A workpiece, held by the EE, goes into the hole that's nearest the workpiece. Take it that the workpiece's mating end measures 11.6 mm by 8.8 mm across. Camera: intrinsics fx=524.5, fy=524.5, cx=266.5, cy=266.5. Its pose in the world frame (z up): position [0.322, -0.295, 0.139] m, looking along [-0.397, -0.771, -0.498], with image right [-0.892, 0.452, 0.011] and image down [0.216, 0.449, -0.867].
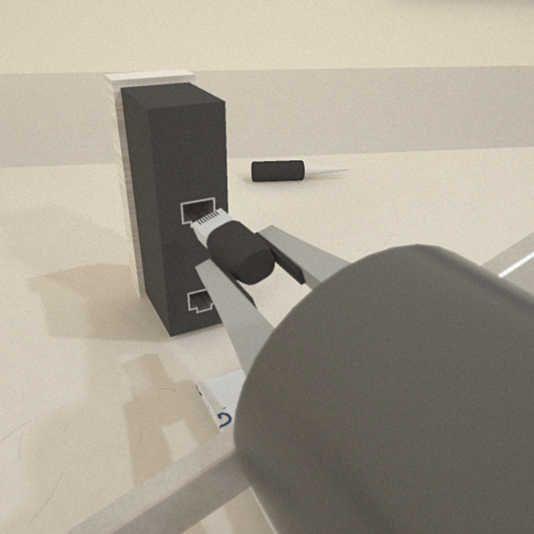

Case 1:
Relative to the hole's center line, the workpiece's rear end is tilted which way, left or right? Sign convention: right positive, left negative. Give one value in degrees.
1
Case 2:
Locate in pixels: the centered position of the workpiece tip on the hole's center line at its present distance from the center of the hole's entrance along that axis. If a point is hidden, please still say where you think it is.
[217, 230]
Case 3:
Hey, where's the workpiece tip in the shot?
[209, 223]
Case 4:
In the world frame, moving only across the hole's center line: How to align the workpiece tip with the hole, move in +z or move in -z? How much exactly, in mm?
-z, 3.5 mm
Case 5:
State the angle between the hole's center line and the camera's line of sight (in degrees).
30 degrees
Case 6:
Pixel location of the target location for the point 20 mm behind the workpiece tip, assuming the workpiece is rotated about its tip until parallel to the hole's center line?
[232, 247]
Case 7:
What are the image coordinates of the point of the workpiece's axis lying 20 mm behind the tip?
[232, 245]
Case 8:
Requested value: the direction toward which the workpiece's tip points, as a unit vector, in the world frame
[0.01, -1.00, -0.04]
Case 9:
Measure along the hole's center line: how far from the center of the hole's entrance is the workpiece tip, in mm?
19.5 mm
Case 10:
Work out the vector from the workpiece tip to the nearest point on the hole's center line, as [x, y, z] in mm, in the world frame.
[-3.1, 0.0, -3.5]
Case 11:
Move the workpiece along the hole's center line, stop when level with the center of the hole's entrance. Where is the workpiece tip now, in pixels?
[190, 203]
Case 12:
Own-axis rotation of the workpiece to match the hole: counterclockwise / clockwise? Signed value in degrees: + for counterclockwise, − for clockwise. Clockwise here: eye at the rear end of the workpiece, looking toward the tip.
-18
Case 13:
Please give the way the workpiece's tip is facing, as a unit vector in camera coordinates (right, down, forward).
[-0.46, -0.41, 0.79]
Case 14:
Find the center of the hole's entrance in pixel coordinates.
[198, 210]
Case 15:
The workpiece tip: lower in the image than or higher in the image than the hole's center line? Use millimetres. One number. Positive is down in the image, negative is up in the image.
-3.5
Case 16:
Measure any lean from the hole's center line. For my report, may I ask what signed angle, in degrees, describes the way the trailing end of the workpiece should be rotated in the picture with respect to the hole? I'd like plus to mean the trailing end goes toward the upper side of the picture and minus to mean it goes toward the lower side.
-2°
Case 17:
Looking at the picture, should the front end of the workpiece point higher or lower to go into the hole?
higher
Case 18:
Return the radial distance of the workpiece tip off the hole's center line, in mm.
4.7 mm
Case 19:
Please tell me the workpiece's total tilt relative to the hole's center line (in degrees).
2 degrees
